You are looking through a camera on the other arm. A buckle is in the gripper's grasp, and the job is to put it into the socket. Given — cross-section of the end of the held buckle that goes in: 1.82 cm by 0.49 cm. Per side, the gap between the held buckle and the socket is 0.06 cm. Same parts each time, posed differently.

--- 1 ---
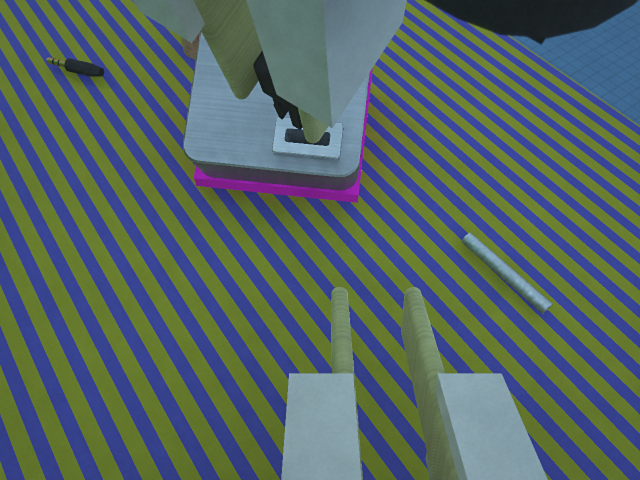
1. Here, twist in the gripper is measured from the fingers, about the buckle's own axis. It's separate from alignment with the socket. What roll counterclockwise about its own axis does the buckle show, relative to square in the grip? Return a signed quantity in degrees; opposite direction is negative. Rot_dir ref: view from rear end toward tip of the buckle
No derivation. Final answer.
0

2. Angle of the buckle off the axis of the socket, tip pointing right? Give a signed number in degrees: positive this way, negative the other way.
0

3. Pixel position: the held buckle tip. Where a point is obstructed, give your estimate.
(300, 123)

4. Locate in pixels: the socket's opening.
(307, 137)

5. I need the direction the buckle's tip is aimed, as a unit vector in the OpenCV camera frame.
[0.05, 0.13, 0.99]

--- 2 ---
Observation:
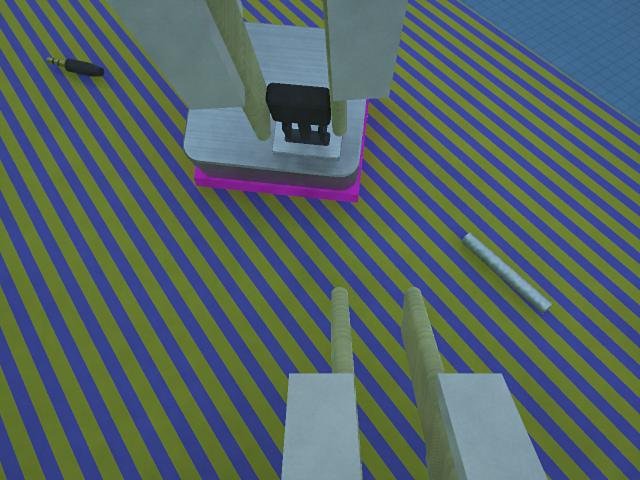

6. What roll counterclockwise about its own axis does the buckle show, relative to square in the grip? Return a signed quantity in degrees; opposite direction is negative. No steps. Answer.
-9

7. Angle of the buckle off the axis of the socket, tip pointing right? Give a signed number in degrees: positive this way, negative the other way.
0

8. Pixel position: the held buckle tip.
(306, 134)

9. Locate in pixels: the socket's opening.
(307, 137)

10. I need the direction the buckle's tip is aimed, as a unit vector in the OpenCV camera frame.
[0.05, 0.13, 0.99]

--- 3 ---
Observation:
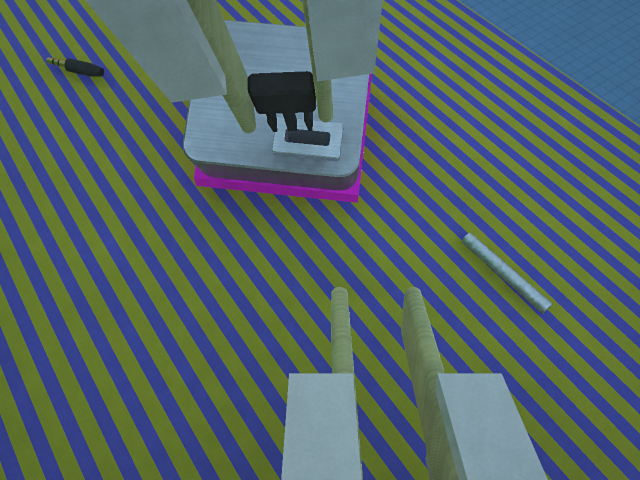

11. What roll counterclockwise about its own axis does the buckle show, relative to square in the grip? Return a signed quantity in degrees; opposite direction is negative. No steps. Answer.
-6

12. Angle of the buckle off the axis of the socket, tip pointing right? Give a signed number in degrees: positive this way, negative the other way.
0

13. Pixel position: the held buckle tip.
(292, 125)

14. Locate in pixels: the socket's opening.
(307, 137)

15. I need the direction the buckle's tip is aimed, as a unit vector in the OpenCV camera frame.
[0.05, 0.13, 0.99]

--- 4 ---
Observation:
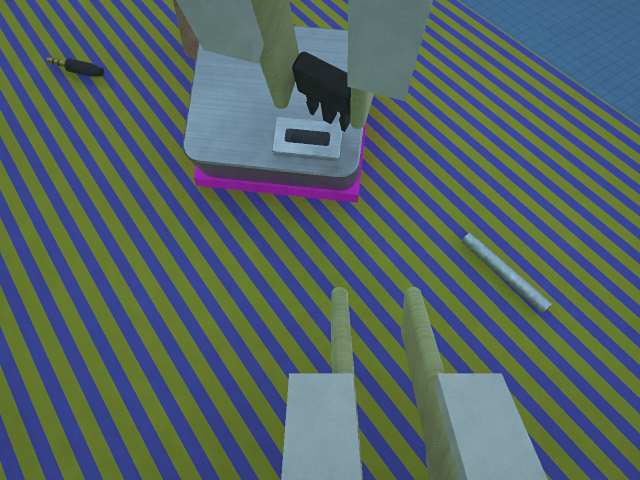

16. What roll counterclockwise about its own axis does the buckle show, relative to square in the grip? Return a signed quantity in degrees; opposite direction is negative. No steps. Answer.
-13

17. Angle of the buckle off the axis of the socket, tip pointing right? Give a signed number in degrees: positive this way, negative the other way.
1

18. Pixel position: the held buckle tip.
(330, 117)

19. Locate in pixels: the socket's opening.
(307, 137)

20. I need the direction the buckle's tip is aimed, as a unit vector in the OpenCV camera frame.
[0.06, 0.12, 0.99]

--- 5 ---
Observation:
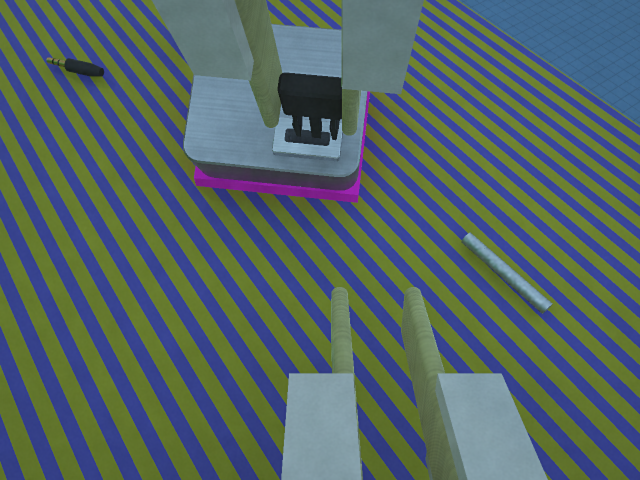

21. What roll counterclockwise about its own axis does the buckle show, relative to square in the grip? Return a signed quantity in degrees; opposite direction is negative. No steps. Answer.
0

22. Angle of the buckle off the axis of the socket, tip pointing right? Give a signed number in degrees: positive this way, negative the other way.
-1

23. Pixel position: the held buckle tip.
(317, 132)

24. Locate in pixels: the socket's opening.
(307, 137)

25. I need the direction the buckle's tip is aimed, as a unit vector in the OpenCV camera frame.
[0.04, 0.18, 0.98]

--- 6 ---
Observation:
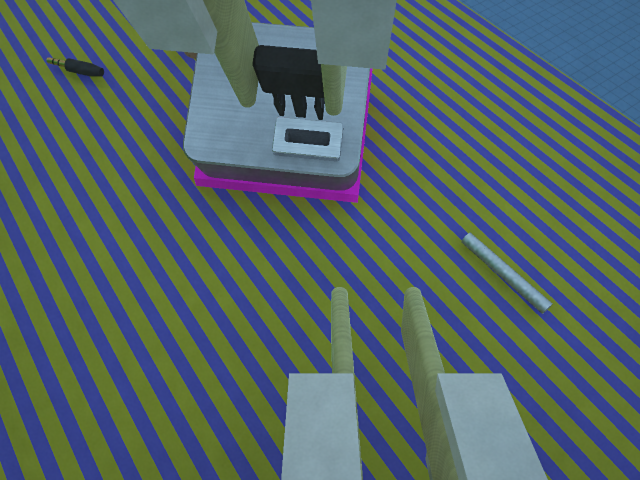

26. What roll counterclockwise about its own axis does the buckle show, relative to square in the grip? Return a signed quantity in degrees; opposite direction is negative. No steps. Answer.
0

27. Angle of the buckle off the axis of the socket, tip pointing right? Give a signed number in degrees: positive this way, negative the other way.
0

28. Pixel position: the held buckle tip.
(301, 111)

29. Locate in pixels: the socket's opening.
(307, 137)

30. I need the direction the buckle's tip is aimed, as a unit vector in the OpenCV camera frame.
[0.05, 0.13, 0.99]

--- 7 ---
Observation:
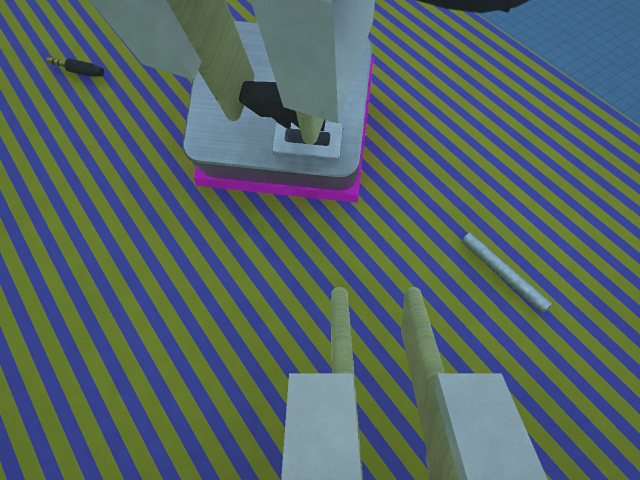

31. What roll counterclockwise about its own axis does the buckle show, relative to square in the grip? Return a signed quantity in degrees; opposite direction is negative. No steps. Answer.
11

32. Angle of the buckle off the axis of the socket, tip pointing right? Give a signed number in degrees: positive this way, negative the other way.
14

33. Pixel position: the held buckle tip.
(305, 124)

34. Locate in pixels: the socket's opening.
(307, 137)

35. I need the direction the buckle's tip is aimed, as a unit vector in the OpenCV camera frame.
[0.27, 0.04, 0.96]
